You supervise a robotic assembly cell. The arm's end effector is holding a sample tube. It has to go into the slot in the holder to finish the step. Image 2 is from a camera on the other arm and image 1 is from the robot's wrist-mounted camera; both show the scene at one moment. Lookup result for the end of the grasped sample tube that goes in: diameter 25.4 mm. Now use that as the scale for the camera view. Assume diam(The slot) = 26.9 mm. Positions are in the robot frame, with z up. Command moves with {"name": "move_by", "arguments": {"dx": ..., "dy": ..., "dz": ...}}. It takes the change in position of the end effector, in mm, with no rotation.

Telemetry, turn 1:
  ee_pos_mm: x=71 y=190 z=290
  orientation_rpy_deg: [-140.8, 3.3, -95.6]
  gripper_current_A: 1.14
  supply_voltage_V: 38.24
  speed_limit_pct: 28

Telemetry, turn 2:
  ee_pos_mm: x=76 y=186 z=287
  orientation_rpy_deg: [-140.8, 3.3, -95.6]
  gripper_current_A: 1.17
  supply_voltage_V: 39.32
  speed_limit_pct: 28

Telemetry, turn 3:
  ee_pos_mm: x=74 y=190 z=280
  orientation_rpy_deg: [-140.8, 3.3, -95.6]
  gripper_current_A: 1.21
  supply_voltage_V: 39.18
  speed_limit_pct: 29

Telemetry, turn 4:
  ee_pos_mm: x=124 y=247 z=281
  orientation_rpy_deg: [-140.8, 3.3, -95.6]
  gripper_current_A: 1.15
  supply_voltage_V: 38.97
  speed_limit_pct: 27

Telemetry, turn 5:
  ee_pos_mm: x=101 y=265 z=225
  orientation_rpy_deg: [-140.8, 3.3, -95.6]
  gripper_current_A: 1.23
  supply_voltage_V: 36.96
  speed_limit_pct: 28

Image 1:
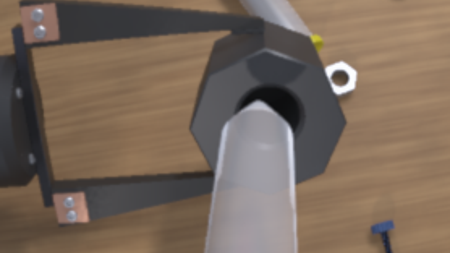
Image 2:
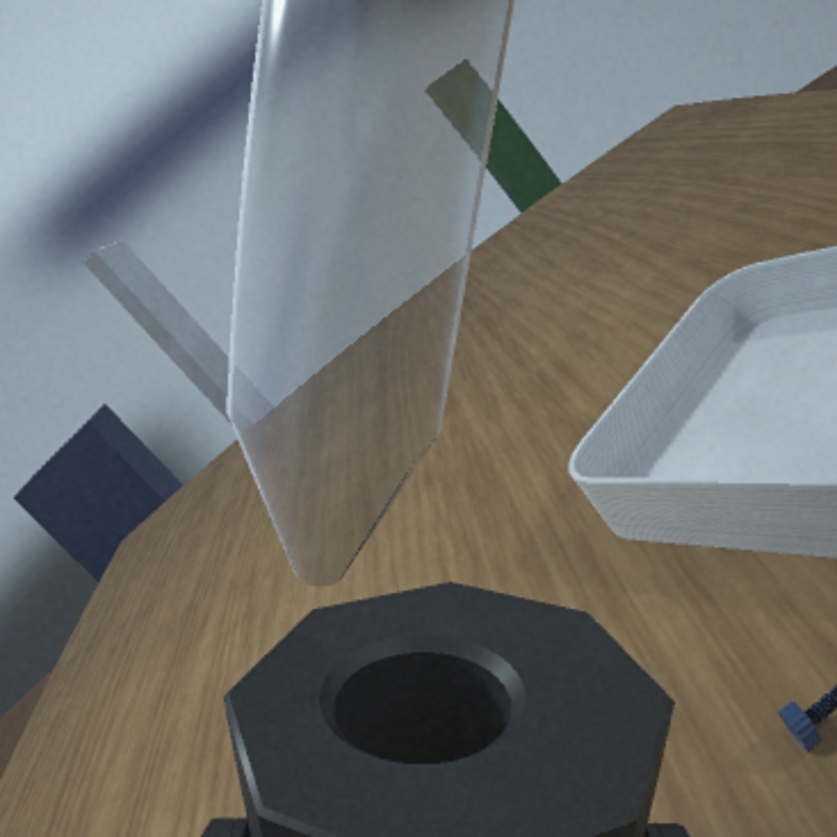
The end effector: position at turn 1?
x=71 y=190 z=290

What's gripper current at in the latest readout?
1.23 A
